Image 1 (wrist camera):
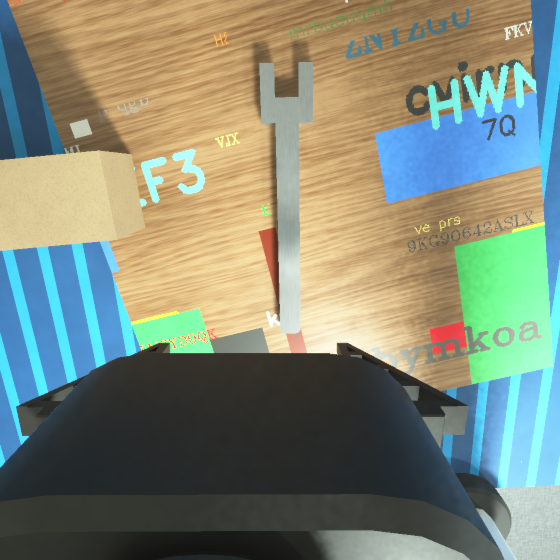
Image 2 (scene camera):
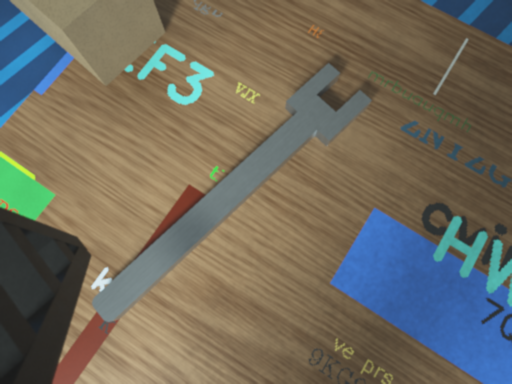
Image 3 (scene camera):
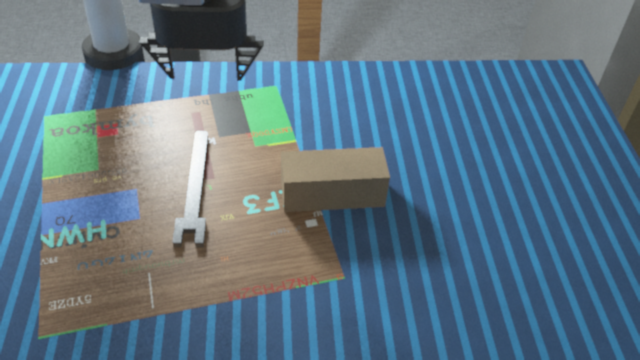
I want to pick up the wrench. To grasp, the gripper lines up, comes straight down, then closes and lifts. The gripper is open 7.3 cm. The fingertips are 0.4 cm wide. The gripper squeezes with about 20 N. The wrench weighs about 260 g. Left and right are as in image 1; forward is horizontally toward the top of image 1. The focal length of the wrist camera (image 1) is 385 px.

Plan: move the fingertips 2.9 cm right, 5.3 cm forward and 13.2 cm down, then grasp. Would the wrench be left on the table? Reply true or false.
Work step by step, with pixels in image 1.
Open fingertips: [253, 200] and [352, 200]
Their height above the table: 0.5 cm
Way in: clear.
The fingers overlap it by 0.4 cm from their tips.
Width at the pads: 1.5 cm
Once gripped, the pads press on it head-on.
Weight: about 260 g
Center of mass: [288, 197], 0.2 cm horizontally from the middle of where it's gripped
The pads can hold that.
Answer: false
